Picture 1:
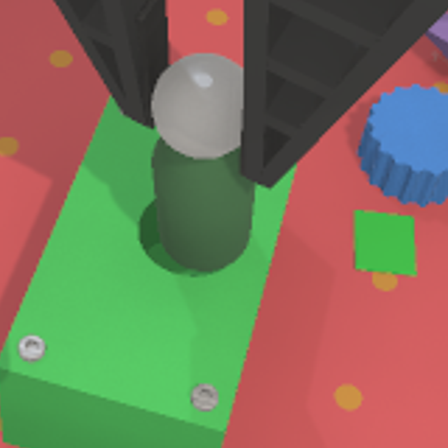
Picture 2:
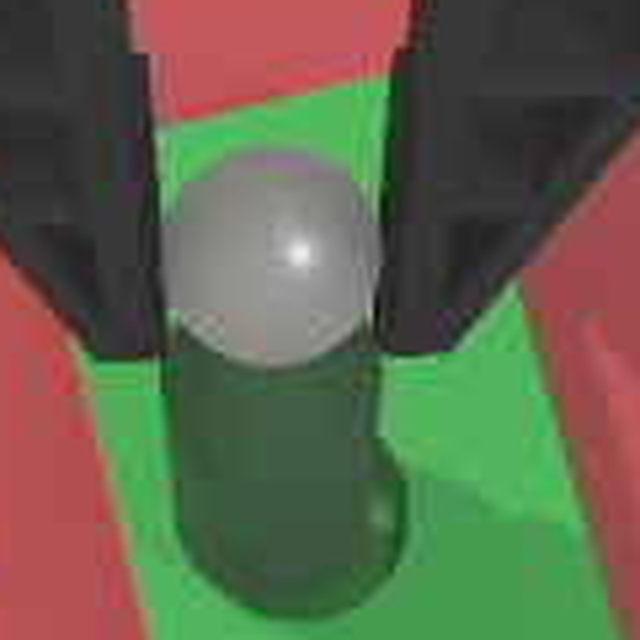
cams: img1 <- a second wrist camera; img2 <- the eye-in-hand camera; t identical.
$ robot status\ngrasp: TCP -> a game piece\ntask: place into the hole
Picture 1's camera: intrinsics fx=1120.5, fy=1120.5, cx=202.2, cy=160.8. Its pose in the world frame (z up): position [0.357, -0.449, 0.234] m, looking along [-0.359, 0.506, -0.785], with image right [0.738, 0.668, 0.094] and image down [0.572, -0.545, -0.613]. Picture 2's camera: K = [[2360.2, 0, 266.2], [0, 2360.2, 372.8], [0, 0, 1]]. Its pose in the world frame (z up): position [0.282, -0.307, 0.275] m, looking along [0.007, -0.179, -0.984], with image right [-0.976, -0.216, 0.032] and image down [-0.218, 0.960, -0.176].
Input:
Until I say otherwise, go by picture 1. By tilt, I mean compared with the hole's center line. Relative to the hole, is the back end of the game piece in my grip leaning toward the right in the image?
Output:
No
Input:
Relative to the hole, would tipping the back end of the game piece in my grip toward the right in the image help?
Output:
Yes
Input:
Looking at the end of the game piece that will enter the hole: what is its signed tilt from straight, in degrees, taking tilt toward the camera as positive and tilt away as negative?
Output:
-14°
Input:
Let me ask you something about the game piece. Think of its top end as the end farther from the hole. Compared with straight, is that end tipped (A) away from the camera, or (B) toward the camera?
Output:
B
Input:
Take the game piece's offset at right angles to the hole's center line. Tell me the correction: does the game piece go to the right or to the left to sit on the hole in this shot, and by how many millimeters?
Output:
To the left, 3 millimeters
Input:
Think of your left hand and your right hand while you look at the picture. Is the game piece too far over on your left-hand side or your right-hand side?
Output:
It's too far over on the right-hand side.
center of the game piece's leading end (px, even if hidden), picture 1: [204, 228]
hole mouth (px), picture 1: [191, 231]
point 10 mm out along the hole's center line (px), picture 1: [195, 204]
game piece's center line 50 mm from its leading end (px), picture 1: [204, 123]
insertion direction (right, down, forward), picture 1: [-0.09, 0.61, 0.78]
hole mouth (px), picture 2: [298, 510]
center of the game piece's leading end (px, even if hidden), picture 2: [271, 513]
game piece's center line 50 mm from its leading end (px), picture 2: [271, 291]
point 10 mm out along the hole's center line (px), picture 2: [302, 498]
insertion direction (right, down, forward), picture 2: [-0.03, 0.18, 0.98]
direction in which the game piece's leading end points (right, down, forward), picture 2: [0.00, 0.42, 0.91]
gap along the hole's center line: 3 mm
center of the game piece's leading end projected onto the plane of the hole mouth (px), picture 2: [270, 516]
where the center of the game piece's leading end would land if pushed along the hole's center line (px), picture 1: [203, 235]
